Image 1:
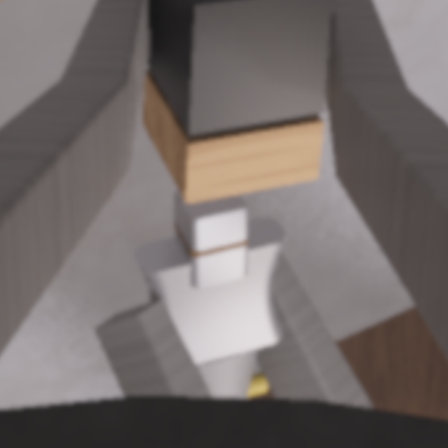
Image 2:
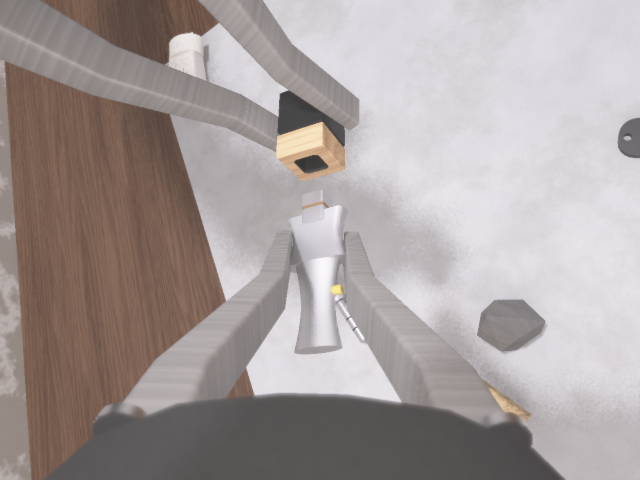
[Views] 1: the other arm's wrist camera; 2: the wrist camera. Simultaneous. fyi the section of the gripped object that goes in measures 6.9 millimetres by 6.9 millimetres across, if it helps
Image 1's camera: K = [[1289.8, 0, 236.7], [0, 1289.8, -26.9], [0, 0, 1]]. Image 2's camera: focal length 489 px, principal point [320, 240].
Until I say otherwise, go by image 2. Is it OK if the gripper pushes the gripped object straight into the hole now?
No. Tilt the gripped object's back end 3° to the far side, pivoting on its leading end. Move the gripped object 1.8 mm left and 3.5 mm to the near side. Then guide it straight in.
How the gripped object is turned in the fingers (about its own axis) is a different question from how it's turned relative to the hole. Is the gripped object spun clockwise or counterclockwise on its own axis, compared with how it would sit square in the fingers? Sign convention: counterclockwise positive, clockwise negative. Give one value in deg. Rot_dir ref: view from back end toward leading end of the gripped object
28
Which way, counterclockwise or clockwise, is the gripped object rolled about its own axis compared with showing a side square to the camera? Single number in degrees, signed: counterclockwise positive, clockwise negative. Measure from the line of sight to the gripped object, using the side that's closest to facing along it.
28
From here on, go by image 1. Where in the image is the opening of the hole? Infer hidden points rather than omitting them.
[227, 153]
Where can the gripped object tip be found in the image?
[210, 197]
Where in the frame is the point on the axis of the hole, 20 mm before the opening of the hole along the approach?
[218, 299]
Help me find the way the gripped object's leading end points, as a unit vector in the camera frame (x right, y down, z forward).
[0.01, -0.90, -0.43]
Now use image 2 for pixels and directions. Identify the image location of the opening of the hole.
[311, 164]
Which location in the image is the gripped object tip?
[317, 197]
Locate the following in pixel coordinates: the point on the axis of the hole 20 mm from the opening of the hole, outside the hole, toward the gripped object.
[310, 228]
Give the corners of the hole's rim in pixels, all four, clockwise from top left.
[293, 161], [316, 154], [328, 167], [306, 173]
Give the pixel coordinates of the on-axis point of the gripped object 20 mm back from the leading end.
[317, 261]
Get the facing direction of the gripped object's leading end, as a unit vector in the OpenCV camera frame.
[-0.01, -0.89, 0.46]
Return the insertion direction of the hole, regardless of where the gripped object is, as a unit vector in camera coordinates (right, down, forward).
[0.01, -0.91, 0.41]
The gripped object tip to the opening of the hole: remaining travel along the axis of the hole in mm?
8.6 mm
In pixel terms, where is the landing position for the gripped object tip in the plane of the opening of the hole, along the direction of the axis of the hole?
[317, 171]
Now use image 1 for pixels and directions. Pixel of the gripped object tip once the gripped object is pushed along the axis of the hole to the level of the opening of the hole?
[214, 133]
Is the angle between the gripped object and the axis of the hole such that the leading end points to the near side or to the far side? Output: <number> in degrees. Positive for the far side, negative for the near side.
1
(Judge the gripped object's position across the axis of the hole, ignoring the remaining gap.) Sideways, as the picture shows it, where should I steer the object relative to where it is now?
Further right
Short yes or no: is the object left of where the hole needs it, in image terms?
Yes
